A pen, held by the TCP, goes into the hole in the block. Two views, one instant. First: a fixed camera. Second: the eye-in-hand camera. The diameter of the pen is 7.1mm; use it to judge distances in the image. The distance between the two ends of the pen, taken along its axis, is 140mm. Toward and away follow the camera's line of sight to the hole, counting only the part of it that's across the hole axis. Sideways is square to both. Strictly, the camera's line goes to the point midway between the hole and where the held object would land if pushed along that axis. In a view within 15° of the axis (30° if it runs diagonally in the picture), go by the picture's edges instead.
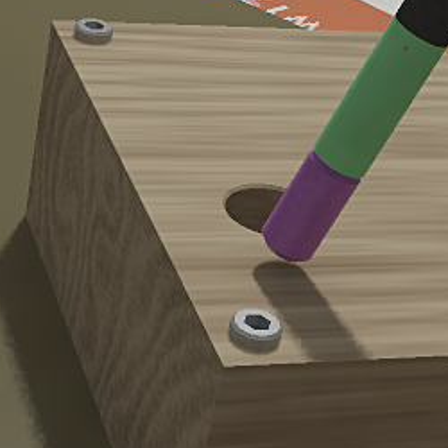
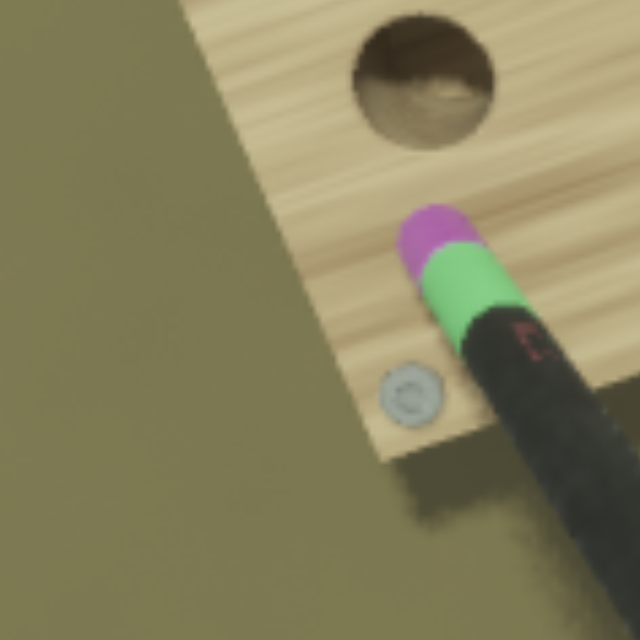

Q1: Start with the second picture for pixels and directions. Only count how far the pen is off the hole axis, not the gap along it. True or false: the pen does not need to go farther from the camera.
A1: True
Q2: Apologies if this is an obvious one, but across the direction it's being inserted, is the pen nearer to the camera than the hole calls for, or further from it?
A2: further
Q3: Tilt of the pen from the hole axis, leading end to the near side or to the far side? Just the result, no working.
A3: Far side
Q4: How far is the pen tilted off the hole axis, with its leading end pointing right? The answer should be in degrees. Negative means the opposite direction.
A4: -15.0
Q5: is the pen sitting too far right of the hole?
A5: yes
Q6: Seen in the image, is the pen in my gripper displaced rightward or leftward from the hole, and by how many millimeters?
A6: Rightward, 7.4 mm
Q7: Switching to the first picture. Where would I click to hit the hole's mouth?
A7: x=272, y=209
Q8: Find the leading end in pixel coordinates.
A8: x=283, y=248
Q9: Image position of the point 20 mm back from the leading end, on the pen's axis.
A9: x=364, y=120
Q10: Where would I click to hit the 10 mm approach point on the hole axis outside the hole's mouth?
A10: x=287, y=144
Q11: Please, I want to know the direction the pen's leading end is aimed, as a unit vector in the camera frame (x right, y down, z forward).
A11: [-0.47, 0.79, 0.40]
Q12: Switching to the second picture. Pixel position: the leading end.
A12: x=434, y=239
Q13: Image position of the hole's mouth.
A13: x=423, y=84
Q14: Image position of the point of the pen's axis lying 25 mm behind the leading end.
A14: x=486, y=316
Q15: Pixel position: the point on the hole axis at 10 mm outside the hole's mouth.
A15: x=407, y=111
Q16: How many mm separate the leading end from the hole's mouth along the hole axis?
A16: 2.7 mm
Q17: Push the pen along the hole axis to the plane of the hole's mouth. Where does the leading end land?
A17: x=438, y=230
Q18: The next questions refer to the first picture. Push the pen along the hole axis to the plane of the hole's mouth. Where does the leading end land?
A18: x=279, y=266
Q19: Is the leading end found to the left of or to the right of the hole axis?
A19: Right
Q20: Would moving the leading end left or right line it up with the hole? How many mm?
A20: 2.4 mm left
